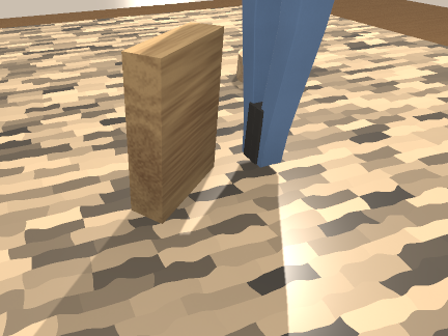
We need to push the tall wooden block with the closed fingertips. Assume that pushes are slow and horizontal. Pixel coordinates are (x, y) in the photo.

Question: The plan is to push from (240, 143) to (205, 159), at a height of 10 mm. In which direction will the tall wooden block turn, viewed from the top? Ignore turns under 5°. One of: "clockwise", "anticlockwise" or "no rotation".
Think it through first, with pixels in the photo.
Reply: In the photo, it goes mostly left.
The center of mass is at (176, 120). Projected to the push's height, it's at (176, 172).
The push's line passes through the center of mass.
Pushing left, through the center of mass, slides it with almost no turn.
Answer: no rotation
